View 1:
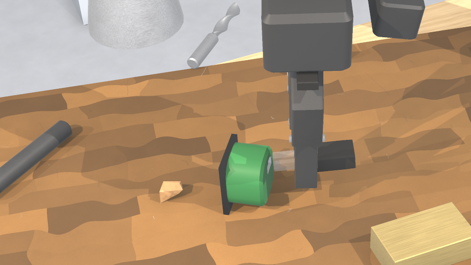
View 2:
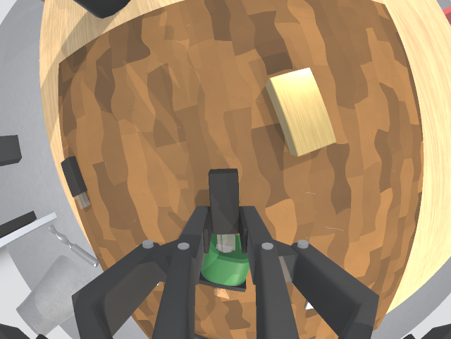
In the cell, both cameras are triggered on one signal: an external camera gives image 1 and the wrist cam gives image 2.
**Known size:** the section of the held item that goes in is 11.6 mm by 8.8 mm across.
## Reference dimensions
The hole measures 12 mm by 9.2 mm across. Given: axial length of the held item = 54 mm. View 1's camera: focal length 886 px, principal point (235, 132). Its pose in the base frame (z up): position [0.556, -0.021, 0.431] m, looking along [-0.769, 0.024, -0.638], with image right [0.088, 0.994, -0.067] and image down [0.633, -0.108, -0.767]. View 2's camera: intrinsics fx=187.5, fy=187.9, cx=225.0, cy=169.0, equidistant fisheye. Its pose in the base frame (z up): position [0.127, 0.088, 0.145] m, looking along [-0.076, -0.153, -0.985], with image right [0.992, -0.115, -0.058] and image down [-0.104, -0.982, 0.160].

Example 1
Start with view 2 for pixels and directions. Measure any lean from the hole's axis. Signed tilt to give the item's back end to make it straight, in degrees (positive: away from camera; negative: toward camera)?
+5°
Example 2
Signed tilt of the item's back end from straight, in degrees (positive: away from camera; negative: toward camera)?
-5°
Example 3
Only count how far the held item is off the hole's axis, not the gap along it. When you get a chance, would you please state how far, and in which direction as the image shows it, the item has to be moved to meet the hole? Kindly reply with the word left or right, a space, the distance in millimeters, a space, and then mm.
left 1.6 mm
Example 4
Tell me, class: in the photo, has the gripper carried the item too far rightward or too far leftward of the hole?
It has carried it too far rightward.
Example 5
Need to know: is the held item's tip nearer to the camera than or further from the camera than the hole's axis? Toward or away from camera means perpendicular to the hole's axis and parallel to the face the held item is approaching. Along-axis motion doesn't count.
Nearer
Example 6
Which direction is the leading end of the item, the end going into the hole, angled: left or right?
right
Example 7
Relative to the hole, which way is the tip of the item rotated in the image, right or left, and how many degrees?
Right, 14 degrees
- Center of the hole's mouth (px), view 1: (269, 165)
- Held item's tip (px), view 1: (273, 161)
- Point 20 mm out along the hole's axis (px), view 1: (298, 168)
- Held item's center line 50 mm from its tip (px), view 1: (347, 154)
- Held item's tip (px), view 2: (226, 248)
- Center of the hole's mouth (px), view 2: (224, 247)
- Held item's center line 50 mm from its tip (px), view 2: (223, 177)
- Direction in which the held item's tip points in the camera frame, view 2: [0.04, 0.98, 0.22]
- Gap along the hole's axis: 3.2 mm
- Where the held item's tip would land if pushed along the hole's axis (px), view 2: (225, 251)
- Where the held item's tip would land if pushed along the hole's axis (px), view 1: (268, 161)
